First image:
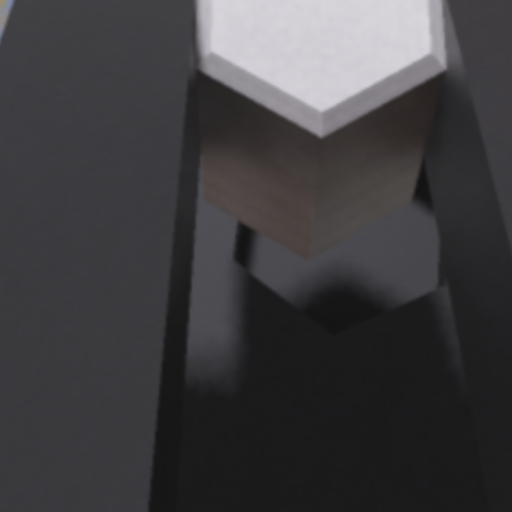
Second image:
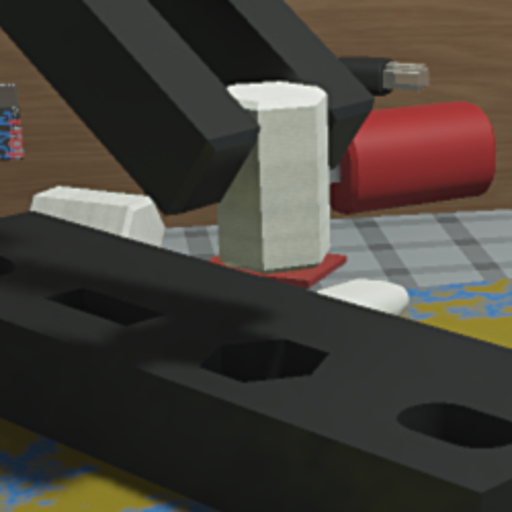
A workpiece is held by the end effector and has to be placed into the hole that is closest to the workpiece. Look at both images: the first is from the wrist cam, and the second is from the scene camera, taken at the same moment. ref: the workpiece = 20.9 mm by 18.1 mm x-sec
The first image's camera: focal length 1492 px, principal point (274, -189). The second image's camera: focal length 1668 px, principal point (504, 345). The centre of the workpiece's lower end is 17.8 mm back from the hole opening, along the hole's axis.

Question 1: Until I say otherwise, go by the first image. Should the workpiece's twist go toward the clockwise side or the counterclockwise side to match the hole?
clockwise
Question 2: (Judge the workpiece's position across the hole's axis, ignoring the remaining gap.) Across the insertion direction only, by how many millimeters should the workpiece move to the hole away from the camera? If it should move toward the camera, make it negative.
+0.9 mm
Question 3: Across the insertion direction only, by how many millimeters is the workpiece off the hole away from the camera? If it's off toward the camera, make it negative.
-0.9 mm
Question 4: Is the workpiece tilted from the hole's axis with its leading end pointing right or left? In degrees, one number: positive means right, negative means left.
0.0
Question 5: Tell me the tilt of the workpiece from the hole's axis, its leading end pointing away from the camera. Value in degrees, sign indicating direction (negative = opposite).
0.0
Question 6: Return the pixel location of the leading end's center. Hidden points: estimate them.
(306, 148)
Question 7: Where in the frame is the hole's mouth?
(344, 211)
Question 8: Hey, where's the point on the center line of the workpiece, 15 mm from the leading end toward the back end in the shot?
(312, 81)
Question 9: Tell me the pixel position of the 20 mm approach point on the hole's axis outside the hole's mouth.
(356, 136)
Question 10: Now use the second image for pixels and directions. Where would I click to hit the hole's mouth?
(264, 360)
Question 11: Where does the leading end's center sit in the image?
(275, 259)
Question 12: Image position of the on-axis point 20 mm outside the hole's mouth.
(260, 254)
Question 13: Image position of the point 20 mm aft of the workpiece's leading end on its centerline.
(271, 150)
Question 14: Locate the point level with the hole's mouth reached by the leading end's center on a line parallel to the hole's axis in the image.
(279, 353)
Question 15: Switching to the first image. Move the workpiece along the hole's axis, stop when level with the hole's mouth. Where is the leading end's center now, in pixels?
(300, 214)
